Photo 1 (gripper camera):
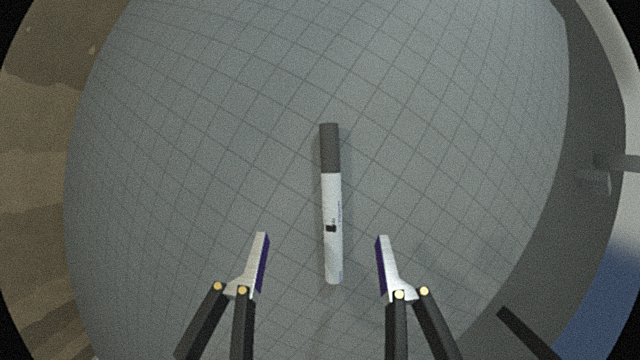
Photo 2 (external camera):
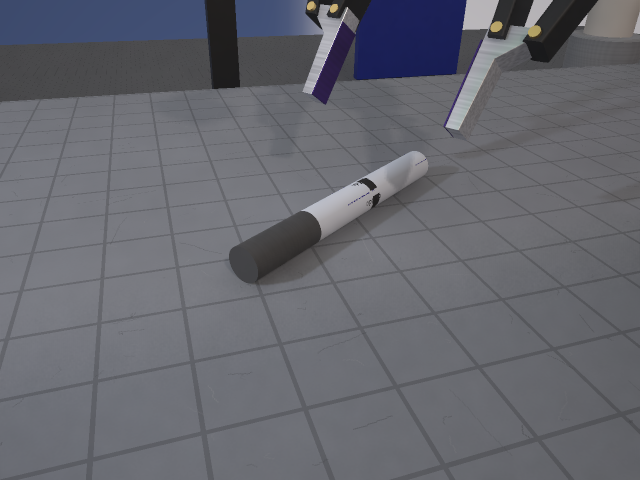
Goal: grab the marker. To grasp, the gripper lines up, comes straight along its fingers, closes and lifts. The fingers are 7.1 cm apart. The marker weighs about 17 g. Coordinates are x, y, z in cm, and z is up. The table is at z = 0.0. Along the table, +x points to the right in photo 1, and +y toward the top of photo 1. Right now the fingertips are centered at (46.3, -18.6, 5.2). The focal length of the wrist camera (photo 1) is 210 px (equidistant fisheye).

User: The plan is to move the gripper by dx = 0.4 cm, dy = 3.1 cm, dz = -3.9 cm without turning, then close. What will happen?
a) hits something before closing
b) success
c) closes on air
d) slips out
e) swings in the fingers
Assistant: b
